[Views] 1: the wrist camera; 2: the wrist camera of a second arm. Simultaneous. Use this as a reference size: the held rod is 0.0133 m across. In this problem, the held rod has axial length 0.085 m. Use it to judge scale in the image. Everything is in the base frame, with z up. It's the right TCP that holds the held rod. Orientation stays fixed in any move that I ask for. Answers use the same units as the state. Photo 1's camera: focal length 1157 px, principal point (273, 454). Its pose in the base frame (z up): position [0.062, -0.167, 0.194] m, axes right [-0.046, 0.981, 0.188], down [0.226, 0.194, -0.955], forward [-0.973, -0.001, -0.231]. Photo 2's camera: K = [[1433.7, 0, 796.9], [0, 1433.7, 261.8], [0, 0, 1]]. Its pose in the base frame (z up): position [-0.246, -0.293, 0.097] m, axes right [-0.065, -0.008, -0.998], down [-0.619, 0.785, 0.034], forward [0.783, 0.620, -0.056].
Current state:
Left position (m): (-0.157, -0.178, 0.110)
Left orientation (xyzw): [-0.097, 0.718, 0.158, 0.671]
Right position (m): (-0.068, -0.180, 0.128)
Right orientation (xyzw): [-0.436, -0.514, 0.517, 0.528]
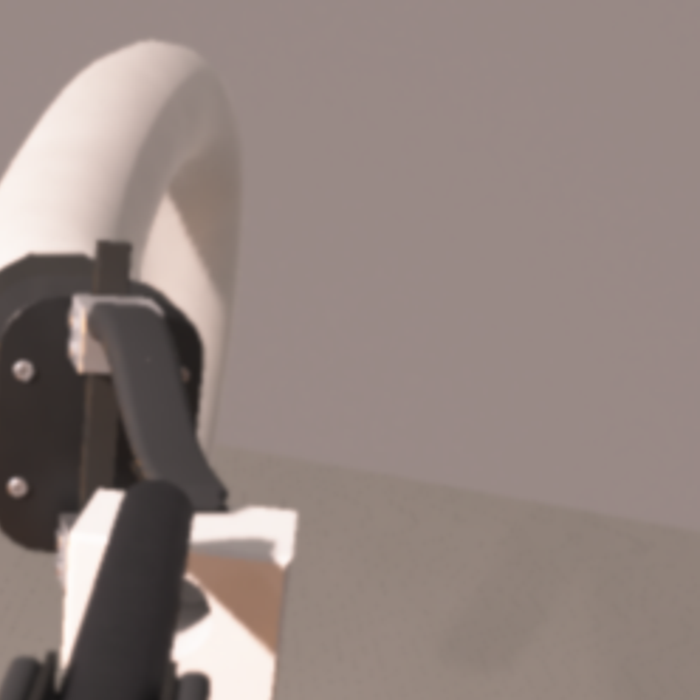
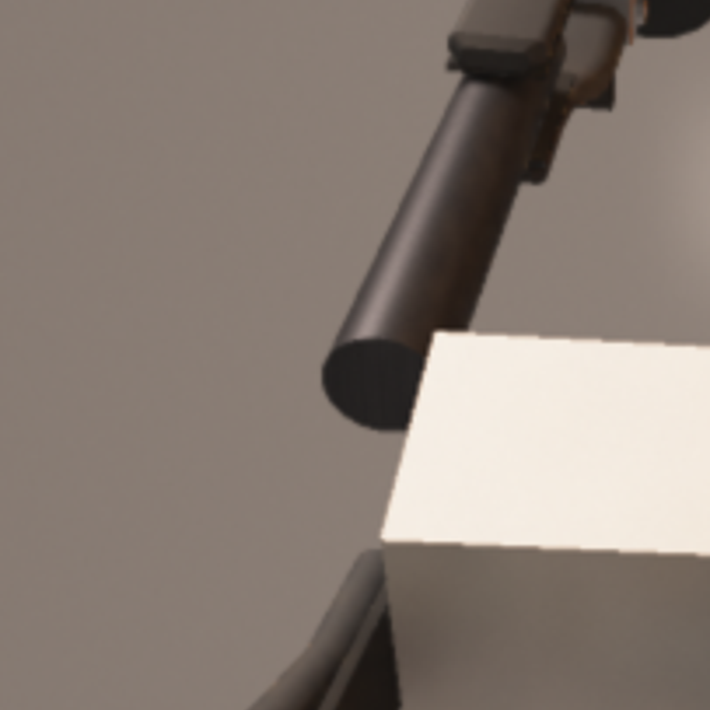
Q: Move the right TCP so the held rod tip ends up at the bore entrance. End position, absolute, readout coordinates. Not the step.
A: (-0.077, -0.176, 0.107)
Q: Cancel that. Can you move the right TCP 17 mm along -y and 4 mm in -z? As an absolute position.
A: (-0.068, -0.197, 0.124)
